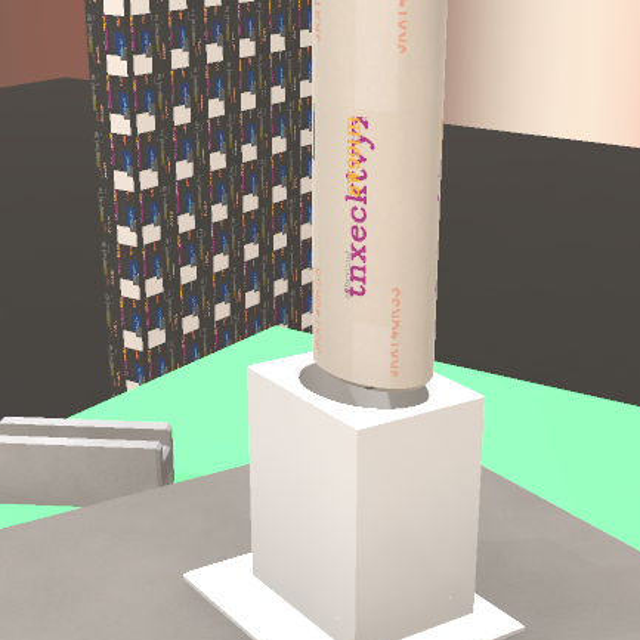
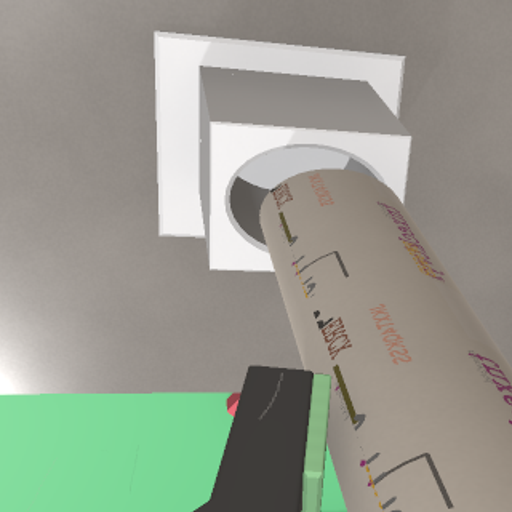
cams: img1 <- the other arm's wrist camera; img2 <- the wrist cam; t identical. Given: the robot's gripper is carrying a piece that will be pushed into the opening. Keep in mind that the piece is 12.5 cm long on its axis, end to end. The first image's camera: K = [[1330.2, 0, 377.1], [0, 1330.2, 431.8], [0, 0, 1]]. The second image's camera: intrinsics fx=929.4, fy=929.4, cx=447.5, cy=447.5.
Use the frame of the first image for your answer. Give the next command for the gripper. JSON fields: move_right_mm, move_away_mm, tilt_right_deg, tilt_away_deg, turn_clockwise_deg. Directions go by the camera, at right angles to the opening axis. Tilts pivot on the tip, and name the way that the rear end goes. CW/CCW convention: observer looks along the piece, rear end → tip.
{"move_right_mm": -1.7, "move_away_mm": 3.7, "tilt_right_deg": 0, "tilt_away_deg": 1, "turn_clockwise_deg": 0}

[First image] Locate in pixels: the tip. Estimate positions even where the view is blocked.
[371, 368]

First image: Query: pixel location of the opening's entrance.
[363, 379]

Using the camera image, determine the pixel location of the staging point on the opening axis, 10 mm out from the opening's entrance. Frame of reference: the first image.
[363, 330]

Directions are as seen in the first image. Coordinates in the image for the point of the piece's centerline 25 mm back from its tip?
[374, 241]

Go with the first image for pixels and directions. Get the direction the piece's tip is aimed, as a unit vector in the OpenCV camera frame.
[-0.02, 0.91, 0.41]

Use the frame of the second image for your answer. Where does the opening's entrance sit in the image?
[310, 204]

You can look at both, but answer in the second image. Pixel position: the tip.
[332, 215]

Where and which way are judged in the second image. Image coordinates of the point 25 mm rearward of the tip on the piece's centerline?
[356, 266]

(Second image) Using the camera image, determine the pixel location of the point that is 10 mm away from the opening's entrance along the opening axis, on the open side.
[317, 222]

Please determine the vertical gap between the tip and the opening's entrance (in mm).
4

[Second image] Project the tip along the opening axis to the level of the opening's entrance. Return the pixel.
[329, 209]

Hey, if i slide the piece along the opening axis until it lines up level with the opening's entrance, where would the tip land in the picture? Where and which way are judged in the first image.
[371, 386]
